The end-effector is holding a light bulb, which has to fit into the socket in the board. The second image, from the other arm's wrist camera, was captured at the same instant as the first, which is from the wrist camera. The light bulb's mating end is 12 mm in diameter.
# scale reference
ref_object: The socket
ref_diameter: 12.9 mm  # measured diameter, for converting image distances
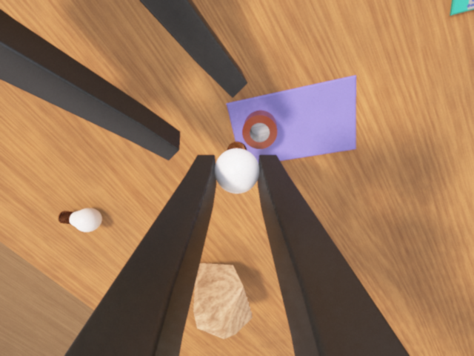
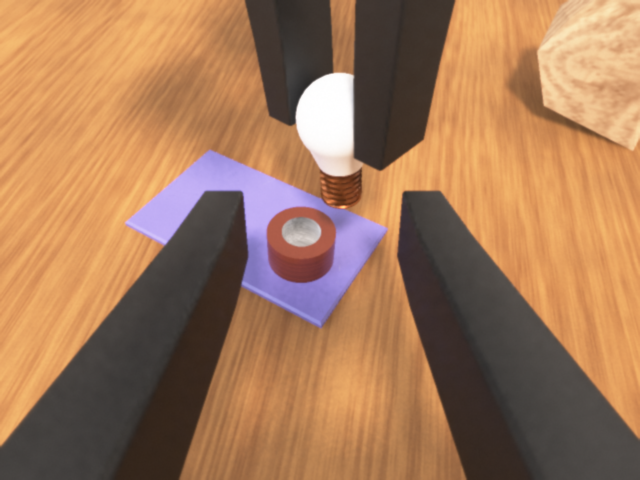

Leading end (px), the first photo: (236, 150)
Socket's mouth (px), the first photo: (259, 132)
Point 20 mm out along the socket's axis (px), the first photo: (258, 143)
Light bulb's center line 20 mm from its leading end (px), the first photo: (236, 165)
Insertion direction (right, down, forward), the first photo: [0.12, -0.49, 0.86]
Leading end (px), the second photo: (341, 196)
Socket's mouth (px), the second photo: (301, 231)
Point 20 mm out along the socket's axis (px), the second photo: (302, 187)
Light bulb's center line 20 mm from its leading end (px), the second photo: (339, 137)
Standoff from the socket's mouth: 0.0219 m
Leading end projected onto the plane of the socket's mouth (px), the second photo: (336, 245)
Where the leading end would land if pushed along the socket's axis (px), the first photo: (240, 137)
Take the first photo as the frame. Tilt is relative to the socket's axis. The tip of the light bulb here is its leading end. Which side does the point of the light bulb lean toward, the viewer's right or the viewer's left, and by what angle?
The viewer's left, 6.8°
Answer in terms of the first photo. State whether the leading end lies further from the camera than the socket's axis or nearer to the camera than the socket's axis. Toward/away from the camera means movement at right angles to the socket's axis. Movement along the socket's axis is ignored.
Further
